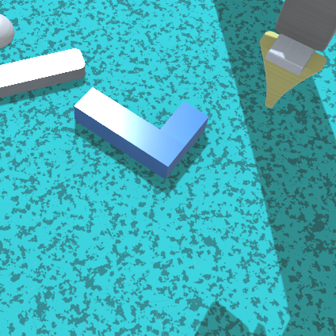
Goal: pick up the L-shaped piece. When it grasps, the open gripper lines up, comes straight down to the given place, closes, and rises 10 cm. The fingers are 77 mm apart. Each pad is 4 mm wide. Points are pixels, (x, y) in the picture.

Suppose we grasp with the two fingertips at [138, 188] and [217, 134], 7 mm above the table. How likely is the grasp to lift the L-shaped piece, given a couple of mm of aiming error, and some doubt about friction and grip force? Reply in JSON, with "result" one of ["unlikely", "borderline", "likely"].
{"result": "unlikely"}
